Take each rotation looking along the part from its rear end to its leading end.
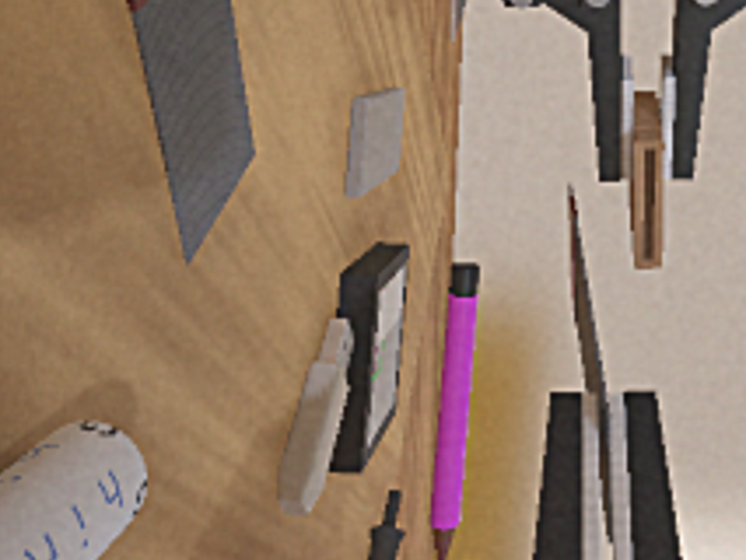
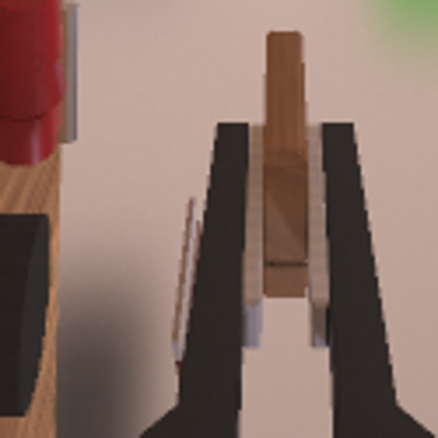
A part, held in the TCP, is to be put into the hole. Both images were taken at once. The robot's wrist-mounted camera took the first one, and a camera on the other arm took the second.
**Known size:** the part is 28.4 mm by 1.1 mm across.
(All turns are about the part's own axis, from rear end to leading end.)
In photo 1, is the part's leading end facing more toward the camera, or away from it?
away
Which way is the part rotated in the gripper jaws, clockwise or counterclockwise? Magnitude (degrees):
0 degrees
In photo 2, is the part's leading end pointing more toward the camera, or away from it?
toward
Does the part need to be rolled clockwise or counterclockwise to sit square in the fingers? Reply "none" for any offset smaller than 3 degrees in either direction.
none
